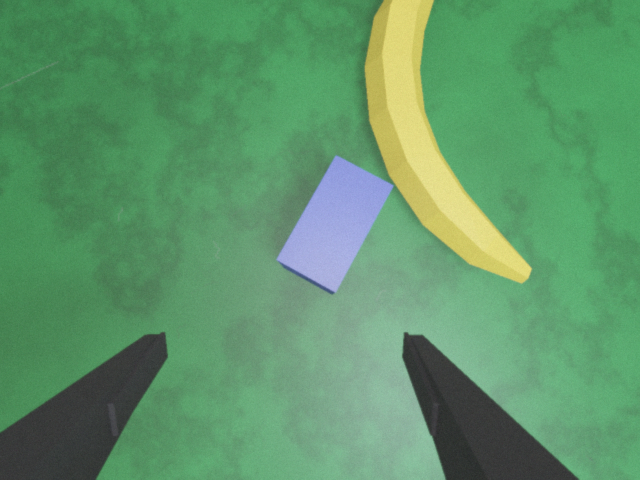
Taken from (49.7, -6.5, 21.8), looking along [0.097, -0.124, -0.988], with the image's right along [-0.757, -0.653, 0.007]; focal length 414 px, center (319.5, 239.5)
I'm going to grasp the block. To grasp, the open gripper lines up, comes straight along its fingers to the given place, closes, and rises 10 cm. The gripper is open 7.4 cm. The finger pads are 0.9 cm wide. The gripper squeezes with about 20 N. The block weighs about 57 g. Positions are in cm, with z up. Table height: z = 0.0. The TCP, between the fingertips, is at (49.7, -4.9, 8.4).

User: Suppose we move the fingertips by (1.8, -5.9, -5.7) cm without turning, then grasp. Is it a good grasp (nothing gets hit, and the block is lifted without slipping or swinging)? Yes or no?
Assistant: Yes
